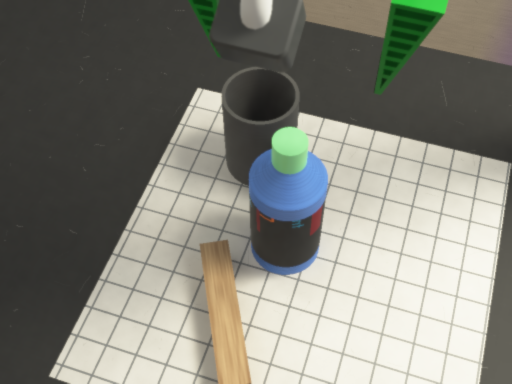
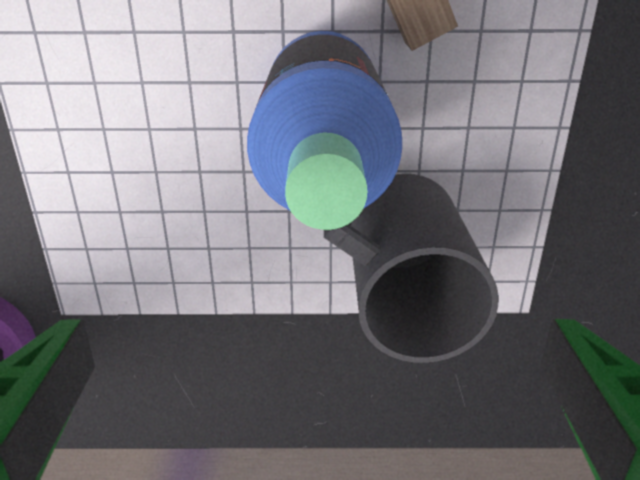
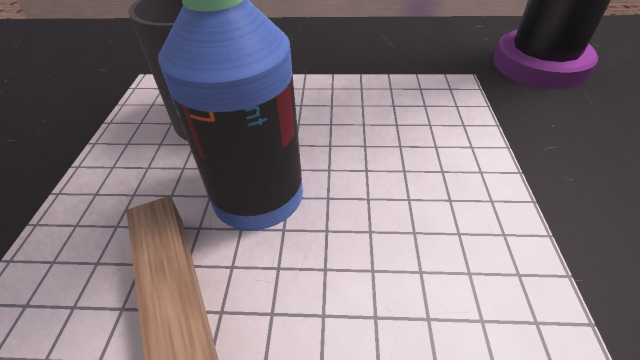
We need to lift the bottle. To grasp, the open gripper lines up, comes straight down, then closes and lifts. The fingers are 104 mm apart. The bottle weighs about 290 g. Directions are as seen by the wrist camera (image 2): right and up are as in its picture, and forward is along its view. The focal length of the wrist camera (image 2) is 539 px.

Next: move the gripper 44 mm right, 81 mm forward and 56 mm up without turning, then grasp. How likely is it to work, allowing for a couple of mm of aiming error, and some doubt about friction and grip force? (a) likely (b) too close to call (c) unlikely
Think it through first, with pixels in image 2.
Open fingertips: (298, 155) and (573, 155)
Their height above the table: 131 mm
Way in: a finger hits the bottle at (296, 198).
Answer: c

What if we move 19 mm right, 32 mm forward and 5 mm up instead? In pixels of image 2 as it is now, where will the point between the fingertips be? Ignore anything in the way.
(385, 303)

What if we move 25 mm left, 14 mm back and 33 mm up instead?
(191, 194)
